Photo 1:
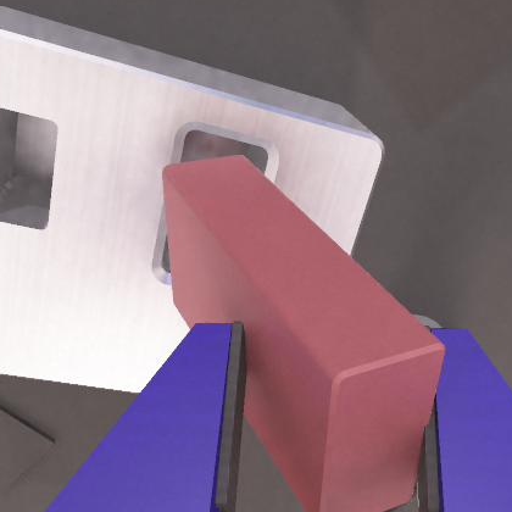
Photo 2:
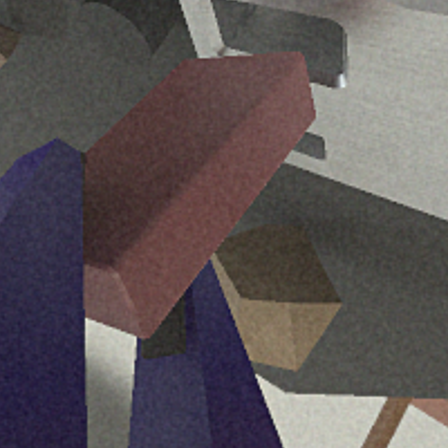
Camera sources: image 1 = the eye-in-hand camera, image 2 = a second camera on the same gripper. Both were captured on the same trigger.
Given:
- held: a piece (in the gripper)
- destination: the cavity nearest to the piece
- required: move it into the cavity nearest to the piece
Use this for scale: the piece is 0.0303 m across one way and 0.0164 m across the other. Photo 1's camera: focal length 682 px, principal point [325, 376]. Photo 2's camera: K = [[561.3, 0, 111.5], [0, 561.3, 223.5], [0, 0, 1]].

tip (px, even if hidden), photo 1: [207, 233]
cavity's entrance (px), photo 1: [213, 215]
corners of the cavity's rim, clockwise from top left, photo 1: [187, 129], [271, 151], [237, 289], [159, 274]
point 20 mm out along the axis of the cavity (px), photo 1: [219, 249]
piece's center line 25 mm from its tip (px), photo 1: [260, 299]
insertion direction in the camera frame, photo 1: [-0.19, -0.51, 0.84]
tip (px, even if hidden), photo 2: [246, 87]
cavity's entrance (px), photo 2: [271, 41]
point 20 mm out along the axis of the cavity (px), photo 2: [225, 110]
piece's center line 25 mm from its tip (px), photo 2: [187, 152]
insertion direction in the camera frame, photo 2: [0.55, -0.81, 0.19]
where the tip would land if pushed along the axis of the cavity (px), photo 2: [273, 47]
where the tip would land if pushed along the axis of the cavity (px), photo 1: [205, 214]
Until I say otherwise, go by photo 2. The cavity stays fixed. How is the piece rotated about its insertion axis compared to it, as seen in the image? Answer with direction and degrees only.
counterclockwise 16 degrees
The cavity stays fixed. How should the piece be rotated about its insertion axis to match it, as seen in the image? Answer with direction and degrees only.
clockwise 16 degrees
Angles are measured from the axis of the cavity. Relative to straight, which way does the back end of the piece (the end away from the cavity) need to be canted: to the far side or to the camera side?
Far side
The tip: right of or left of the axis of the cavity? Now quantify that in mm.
1.1 mm right
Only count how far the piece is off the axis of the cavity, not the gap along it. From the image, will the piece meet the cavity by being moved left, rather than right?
Yes
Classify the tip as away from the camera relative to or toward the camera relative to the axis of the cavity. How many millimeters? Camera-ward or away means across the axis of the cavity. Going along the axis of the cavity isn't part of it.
1.4 mm away
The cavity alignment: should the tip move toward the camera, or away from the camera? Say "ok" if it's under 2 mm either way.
ok
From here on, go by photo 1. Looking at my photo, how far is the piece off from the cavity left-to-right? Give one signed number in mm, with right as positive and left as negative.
-1.8 mm
